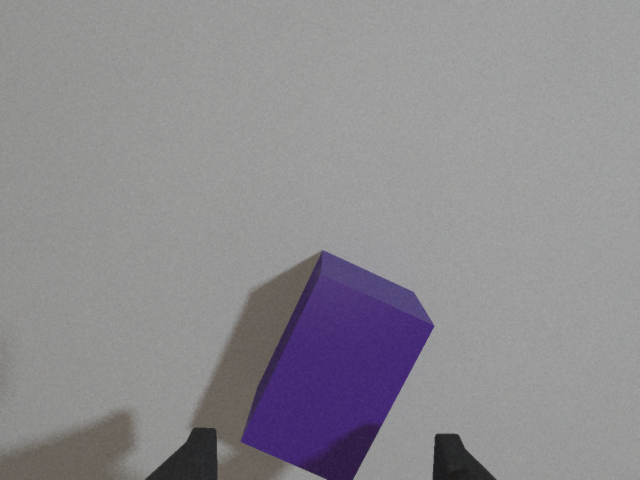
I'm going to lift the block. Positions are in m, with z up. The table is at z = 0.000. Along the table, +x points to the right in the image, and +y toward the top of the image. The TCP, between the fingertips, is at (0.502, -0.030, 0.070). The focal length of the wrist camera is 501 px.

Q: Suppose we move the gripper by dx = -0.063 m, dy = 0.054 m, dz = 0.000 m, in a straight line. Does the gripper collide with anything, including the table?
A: No.
